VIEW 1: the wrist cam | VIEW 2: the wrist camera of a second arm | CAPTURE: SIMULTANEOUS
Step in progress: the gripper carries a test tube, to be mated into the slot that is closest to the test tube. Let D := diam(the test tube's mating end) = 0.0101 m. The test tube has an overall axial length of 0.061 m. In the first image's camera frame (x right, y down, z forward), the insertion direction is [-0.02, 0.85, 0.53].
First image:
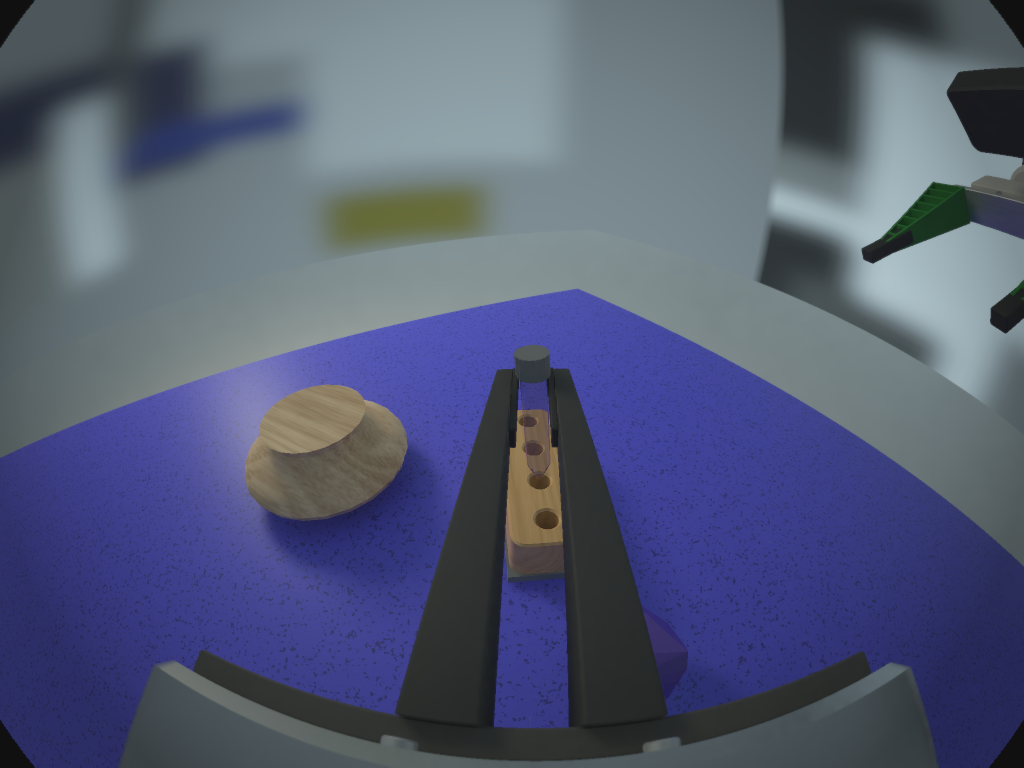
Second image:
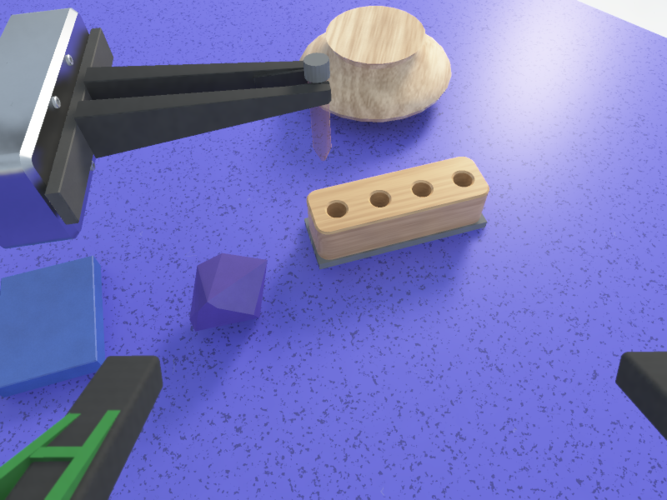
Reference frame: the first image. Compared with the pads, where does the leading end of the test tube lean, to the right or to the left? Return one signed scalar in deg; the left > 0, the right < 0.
-3

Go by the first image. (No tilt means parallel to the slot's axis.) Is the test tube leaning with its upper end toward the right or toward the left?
Its upper end is leaning toward the left.

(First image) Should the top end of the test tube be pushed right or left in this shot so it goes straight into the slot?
Right.

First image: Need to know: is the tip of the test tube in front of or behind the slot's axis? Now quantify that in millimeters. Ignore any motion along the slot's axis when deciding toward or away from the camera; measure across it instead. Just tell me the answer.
6.6 mm in front

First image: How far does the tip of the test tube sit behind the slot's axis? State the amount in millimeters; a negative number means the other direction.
-6.6
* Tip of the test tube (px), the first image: x=539, y=476
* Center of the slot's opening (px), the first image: x=547, y=518
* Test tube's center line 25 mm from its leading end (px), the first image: x=536, y=433
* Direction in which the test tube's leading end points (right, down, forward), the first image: [0.09, 0.85, 0.52]
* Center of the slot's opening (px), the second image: x=336, y=209
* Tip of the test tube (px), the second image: x=323, y=159
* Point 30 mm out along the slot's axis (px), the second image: x=335, y=176
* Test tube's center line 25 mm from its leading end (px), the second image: x=320, y=122
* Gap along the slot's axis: 37.5 mm
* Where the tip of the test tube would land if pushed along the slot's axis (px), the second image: x=325, y=201
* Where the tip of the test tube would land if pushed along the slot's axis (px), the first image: x=534, y=527

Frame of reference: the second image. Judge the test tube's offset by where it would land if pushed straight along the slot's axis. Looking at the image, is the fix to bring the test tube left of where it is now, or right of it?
The fix is to bring it right.

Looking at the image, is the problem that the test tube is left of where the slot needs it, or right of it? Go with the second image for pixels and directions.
It's left of it.
